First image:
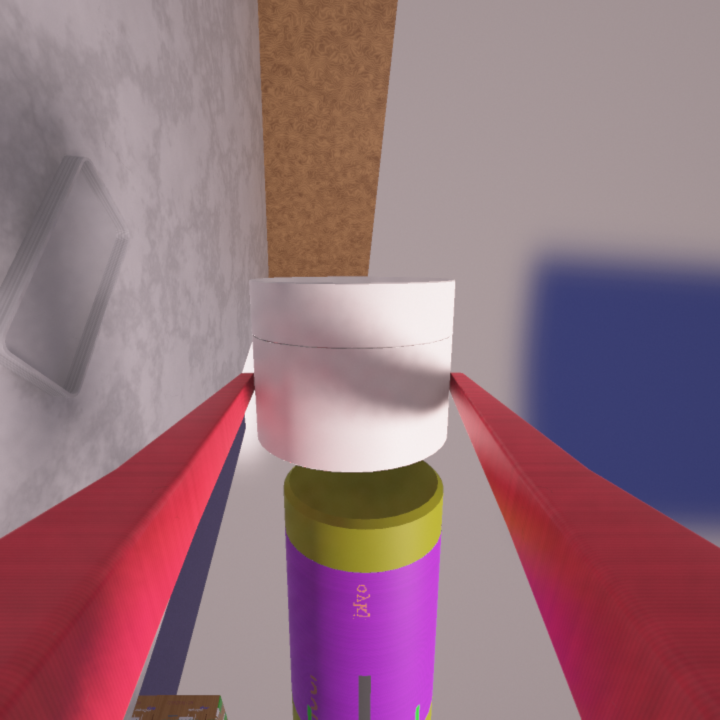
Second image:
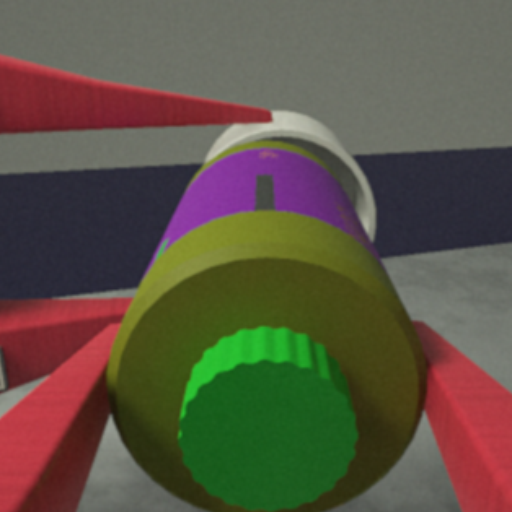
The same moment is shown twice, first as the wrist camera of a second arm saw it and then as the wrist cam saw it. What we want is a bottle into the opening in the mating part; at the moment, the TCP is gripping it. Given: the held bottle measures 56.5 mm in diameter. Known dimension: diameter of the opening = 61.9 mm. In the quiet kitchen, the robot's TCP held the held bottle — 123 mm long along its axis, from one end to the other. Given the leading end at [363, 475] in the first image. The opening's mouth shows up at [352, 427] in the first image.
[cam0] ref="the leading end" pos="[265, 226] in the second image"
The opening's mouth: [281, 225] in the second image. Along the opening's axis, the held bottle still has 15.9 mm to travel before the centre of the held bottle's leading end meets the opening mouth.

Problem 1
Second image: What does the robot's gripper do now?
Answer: Shift the bottle 0.0054 m to the right and 0.0042 m further from the camera. Then slide it straight in.
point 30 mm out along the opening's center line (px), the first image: [352, 501]
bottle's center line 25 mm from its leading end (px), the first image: [362, 536]
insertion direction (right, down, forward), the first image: [0.00, -0.98, -0.22]
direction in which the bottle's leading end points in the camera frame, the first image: [0.00, -0.98, -0.22]
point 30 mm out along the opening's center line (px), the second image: [283, 251]
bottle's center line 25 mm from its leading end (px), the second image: [265, 249]
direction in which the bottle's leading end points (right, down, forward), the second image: [-0.01, -0.38, 0.93]
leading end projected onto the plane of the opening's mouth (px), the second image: [265, 214]
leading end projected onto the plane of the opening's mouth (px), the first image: [363, 433]

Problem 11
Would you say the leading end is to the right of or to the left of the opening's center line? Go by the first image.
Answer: right

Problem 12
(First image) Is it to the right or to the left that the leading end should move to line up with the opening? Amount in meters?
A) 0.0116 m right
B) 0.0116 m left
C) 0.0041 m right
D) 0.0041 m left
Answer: D
